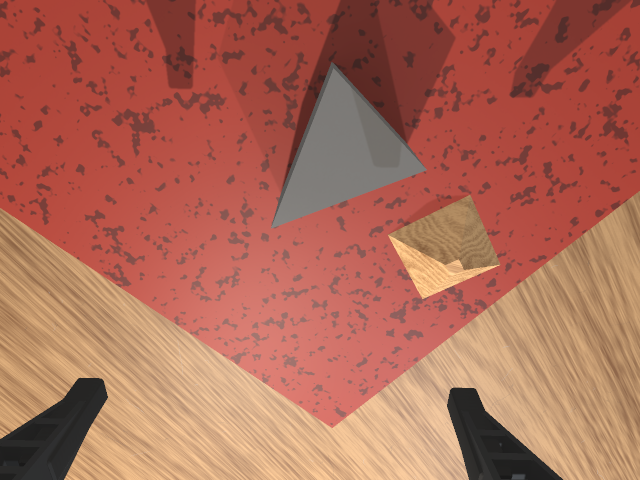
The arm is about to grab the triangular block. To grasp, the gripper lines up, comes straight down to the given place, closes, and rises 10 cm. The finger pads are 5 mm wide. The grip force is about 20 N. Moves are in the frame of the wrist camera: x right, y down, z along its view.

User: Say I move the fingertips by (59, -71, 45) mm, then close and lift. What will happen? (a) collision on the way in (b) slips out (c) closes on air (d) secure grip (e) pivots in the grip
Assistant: a

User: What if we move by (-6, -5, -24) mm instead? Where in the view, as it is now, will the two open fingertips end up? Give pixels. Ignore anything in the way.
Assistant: (33, 403) and (453, 414)

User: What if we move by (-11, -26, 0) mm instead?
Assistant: (68, 303) and (410, 312)
